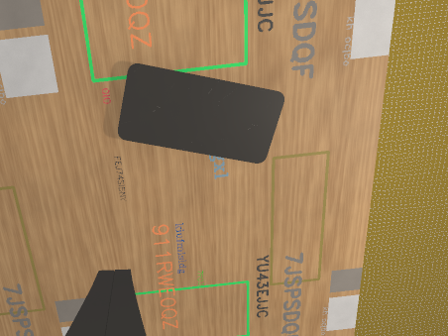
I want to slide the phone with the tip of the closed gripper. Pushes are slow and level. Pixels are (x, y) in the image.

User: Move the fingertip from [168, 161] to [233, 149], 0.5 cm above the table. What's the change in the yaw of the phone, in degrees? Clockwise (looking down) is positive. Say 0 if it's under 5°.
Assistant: -11

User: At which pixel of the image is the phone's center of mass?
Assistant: [199, 115]
